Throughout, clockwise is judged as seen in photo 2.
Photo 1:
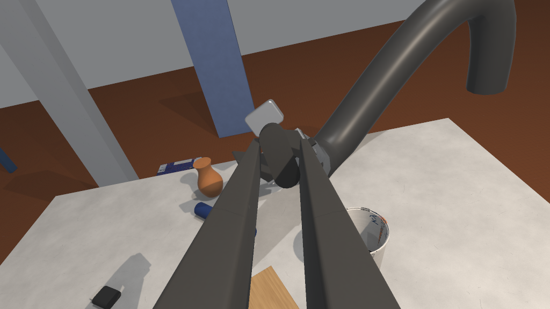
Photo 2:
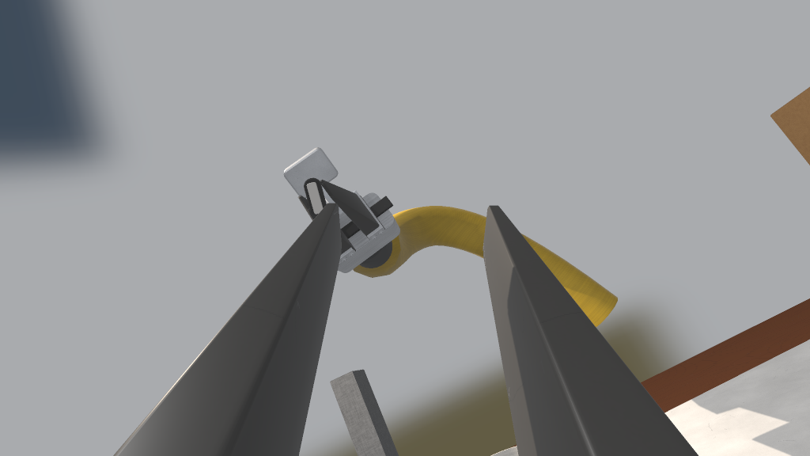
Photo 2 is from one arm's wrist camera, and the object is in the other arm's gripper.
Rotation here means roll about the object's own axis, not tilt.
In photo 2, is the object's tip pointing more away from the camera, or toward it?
Toward
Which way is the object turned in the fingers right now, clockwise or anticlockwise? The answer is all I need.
Clockwise
